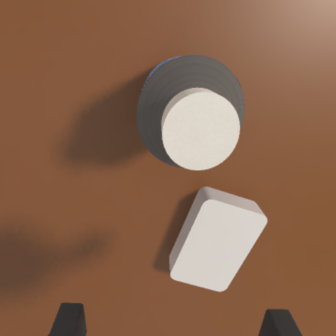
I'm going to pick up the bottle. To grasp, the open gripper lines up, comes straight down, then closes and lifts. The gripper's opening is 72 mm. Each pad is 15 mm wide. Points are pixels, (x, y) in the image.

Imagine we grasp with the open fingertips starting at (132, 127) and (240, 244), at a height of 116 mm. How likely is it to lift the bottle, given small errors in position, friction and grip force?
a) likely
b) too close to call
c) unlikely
c
